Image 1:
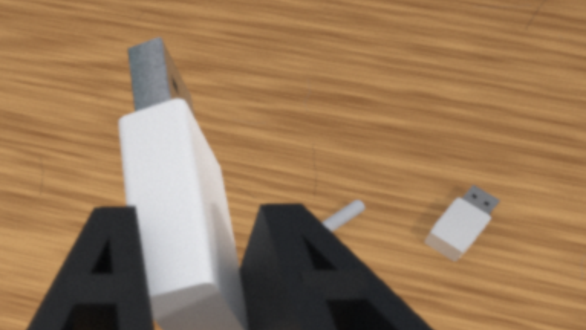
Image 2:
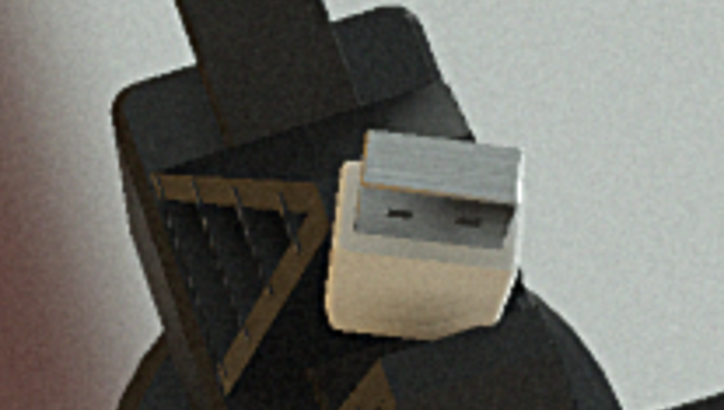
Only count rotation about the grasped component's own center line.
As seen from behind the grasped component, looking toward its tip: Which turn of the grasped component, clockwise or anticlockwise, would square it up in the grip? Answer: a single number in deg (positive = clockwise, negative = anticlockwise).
26
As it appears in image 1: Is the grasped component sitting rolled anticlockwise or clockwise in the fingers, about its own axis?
anticlockwise
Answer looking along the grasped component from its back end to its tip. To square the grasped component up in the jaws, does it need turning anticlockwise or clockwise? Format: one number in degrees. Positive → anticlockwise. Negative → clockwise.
-26
